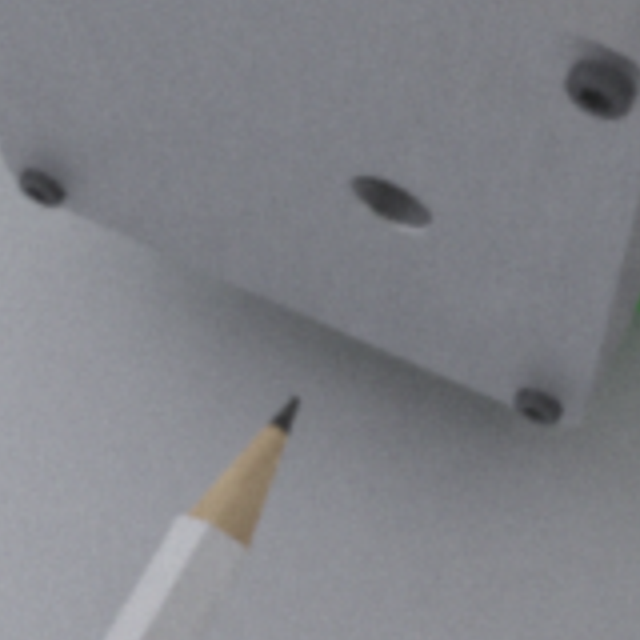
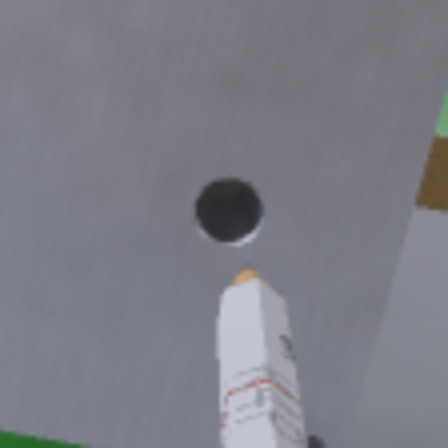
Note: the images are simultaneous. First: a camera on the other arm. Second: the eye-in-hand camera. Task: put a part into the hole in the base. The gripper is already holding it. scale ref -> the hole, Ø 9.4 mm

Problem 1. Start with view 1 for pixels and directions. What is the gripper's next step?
Swing the part's back end 3 degrees right, pivoting on its leading end. Move the part 0.8 mm left. Then guide it straight in.
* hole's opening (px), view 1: [389, 204]
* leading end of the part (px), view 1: [297, 398]
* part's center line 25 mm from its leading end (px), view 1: [175, 604]
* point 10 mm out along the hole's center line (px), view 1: [349, 282]
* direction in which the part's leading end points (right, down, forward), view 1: [0.47, -0.85, 0.26]
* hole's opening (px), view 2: [229, 211]
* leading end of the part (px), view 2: [247, 267]
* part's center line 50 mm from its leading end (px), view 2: [261, 419]
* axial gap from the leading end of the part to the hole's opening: 24.0 mm
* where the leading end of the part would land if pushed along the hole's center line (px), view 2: [234, 213]
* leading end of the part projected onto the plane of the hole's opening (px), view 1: [396, 208]
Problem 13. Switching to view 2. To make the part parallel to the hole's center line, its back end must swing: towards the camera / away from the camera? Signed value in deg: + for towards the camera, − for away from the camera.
-1
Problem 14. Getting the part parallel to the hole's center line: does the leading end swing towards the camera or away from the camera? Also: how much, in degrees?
towards, 1 degree
